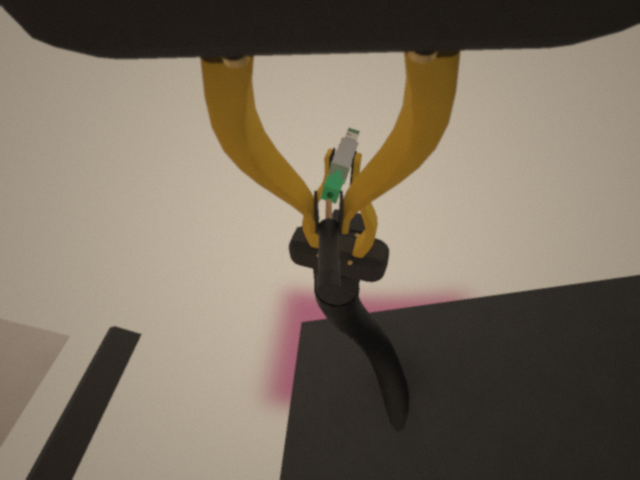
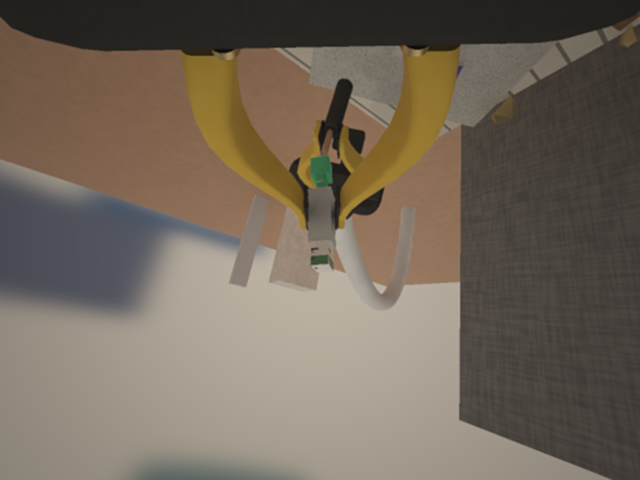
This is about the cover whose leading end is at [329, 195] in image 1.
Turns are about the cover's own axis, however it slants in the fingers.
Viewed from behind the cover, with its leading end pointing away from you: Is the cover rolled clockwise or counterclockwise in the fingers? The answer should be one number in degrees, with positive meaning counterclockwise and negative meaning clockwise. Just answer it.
11
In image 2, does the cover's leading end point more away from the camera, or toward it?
away
